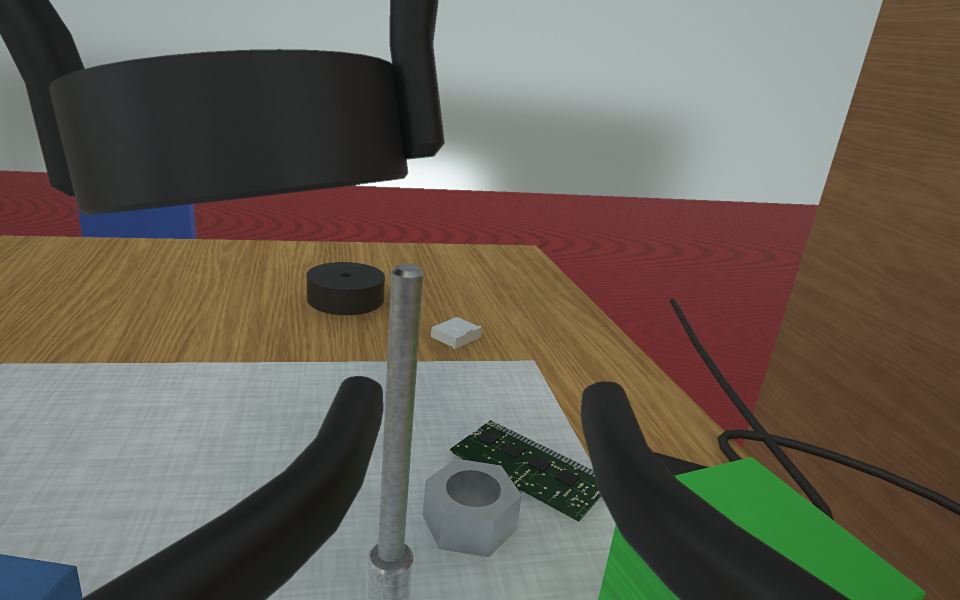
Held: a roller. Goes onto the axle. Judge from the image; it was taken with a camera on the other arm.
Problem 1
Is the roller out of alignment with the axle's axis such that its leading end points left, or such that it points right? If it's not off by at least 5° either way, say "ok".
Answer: Right
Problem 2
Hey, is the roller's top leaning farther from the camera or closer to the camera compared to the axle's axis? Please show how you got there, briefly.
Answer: If it were straight, the roller would be seen about 76° from end-on
It's seen about 90° from end-on
Its top leans 90 - 76 = 14° farther from the camera, so its leading end points closer to the camera
Final answer: Farther
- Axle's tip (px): (407, 267)
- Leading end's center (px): (257, 195)
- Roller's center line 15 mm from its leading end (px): (240, 103)
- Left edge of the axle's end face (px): (396, 267)
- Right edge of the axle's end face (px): (418, 267)
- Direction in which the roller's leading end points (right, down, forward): [0.11, 0.97, 0.21]
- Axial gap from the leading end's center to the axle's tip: 10.8 mm
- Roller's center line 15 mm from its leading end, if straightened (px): (253, 103)
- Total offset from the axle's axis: 26.0 mm
